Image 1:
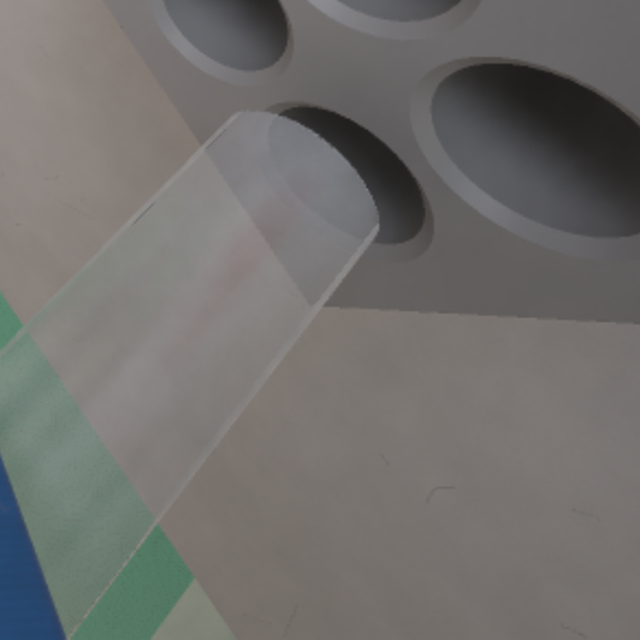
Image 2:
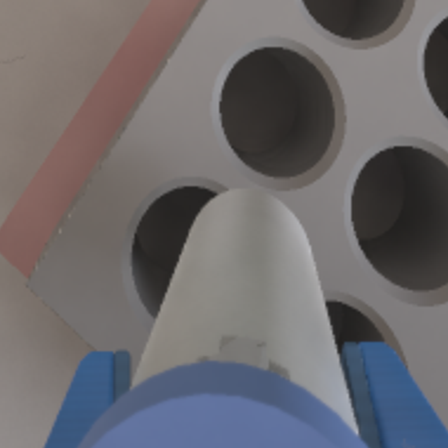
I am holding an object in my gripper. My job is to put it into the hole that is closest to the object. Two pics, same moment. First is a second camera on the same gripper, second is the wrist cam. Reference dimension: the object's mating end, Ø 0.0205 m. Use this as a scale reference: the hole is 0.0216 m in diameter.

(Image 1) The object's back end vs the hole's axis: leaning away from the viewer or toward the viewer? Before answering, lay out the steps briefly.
If it were straight, the object would be seen about 49° from end-on
It's seen about 57° from end-on
Its back end leans 57 - 49 = 8° away from the viewer, so its tip points toward the viewer
Answer: Away
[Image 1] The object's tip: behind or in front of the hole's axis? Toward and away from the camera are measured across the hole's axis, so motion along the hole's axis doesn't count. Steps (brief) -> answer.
Tip at (300, 171), hole at (334, 180)
Gap along the axis ≈ 9.9 mm
Pushed straight in, it lands at (336, 133)
Its miss has a component of 37.8 px toward the viewer
Scale that way ≈ 4.7 px/mm
Offset = 37.8 / 4.7 = 8.0 mm
Answer: In front
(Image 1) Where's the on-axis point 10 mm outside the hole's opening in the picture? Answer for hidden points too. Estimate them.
(298, 220)
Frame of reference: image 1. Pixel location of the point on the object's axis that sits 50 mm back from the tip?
(44, 463)
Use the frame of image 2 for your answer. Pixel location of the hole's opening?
(193, 261)
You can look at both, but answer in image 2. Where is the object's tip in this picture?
(248, 261)
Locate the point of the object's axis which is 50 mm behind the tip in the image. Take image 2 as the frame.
(243, 375)
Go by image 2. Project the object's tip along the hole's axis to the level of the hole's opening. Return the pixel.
(242, 248)
